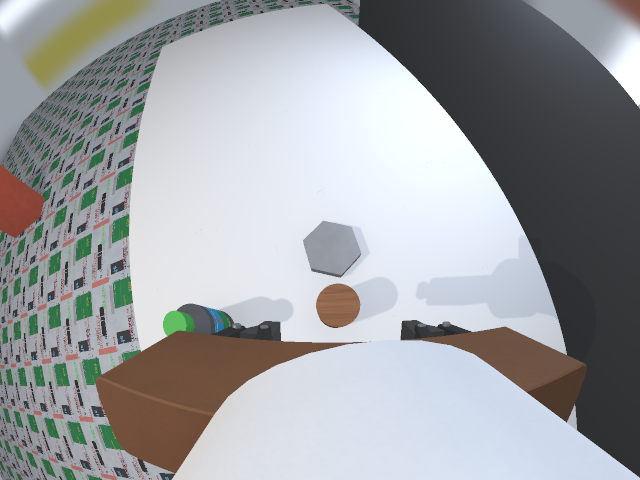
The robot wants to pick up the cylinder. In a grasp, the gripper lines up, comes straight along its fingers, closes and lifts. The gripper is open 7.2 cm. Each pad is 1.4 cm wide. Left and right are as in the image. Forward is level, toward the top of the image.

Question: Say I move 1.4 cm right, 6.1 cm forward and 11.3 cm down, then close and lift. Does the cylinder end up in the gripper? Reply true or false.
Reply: false
